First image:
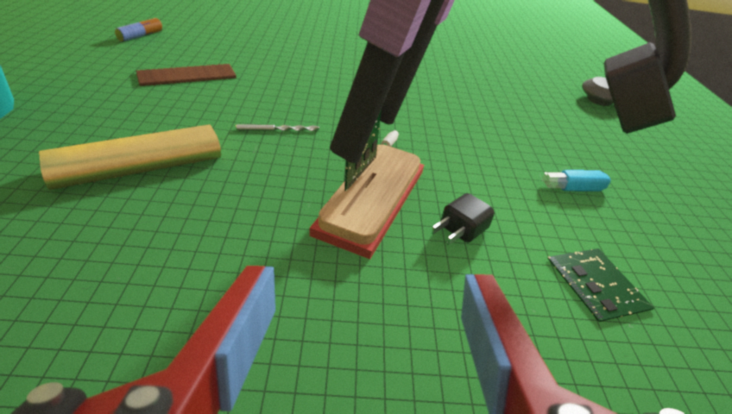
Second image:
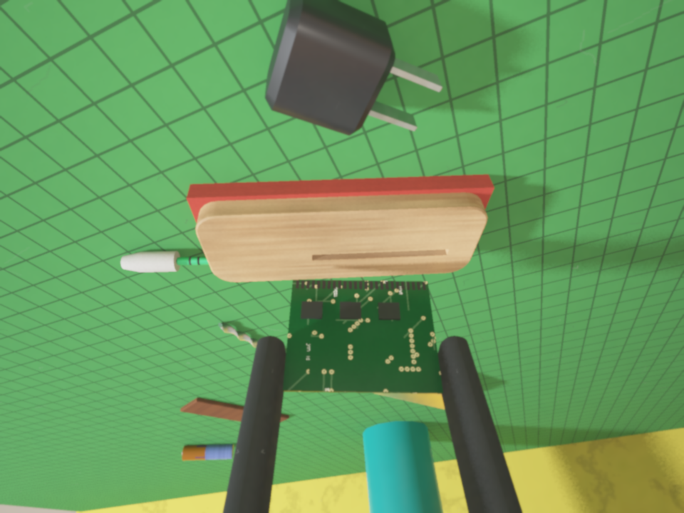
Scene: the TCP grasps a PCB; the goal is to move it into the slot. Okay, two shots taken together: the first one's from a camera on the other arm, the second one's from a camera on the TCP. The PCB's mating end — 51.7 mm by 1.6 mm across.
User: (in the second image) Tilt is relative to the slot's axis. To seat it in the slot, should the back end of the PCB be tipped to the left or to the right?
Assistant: right
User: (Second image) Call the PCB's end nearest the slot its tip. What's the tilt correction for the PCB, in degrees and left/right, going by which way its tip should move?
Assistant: 4° left
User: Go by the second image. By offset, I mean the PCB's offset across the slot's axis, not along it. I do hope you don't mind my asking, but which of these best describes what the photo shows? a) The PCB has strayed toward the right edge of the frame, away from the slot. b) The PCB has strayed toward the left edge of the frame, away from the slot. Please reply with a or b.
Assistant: b
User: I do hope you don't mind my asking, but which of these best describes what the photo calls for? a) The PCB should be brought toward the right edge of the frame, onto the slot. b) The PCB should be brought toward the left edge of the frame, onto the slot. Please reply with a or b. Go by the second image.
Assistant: a
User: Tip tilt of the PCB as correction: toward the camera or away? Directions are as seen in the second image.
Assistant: As correction, the tip should be tilted 3° away from the camera.
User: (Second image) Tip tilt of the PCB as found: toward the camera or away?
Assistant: As found, the tip is tilted 3° toward the camera.
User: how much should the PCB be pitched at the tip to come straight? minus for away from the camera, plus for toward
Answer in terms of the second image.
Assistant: -3°
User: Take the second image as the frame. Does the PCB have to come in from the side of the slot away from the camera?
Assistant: Yes
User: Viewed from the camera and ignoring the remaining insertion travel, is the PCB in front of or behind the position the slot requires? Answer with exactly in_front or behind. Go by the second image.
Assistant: behind
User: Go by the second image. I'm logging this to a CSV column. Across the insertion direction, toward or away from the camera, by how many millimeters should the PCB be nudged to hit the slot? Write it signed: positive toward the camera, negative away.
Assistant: 2.5
